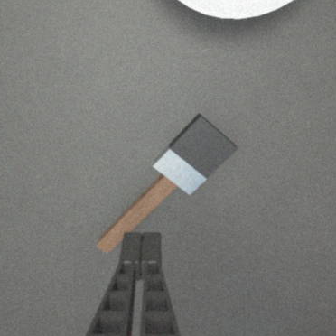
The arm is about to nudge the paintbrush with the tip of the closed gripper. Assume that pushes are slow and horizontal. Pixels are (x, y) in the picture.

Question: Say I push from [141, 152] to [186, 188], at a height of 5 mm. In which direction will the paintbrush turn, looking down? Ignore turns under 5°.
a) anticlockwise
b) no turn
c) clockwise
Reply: c
